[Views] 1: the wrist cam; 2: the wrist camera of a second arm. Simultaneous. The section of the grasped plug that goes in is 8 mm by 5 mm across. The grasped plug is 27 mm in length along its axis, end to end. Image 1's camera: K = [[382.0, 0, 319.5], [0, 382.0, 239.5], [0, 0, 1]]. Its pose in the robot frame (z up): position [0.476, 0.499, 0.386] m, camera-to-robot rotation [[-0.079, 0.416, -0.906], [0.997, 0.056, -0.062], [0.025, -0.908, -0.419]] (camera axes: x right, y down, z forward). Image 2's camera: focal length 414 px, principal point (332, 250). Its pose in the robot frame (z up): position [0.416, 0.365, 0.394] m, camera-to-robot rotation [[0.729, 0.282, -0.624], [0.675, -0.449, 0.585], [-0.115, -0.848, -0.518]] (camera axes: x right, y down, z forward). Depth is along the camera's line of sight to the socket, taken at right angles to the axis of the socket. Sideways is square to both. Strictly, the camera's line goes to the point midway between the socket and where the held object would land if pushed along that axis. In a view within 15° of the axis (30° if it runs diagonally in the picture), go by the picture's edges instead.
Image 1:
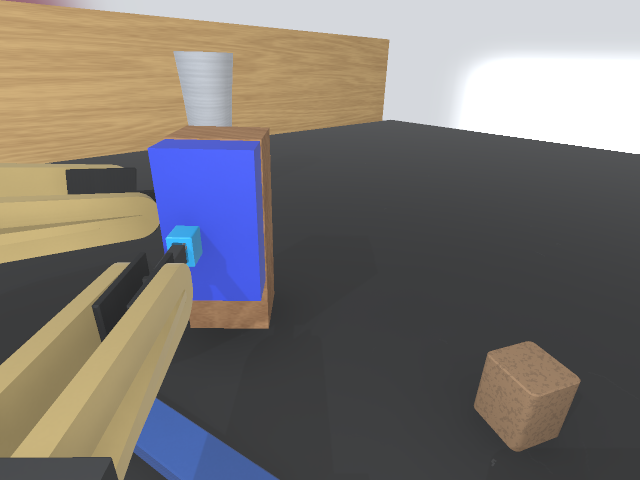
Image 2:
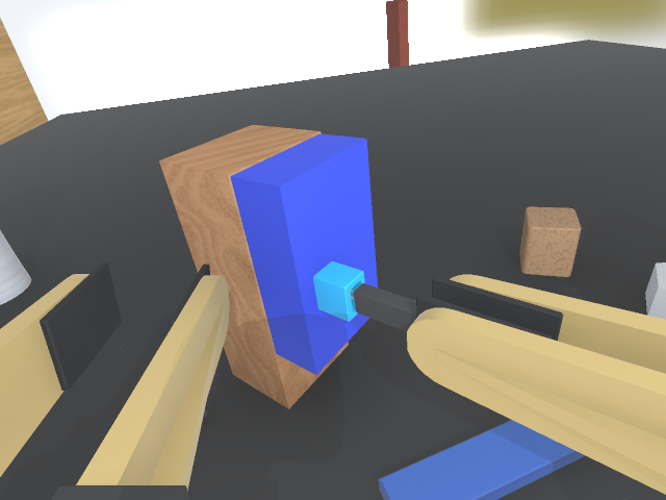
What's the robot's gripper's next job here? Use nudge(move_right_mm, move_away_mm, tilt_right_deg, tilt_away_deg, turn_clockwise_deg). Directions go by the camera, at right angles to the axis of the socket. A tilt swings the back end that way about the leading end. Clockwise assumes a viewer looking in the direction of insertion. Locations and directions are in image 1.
nudge(0.0, 0.0, 0, 0, 0)
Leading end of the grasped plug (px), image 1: (179, 253)
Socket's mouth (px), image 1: (180, 252)
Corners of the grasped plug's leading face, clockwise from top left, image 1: (171, 244), (184, 244), (187, 263), (174, 262)
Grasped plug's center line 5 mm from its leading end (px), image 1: (175, 259)
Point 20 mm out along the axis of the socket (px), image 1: (161, 279)
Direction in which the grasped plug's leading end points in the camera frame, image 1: [-0.02, -0.42, 0.91]
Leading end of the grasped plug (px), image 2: (359, 297)
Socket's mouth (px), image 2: (356, 296)
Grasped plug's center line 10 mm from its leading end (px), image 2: (388, 308)
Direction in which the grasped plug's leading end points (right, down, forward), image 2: [-0.79, -0.24, 0.56]
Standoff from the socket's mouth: 0.8 mm
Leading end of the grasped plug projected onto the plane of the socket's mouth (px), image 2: (356, 296)
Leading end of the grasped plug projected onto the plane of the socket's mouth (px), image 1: (180, 252)
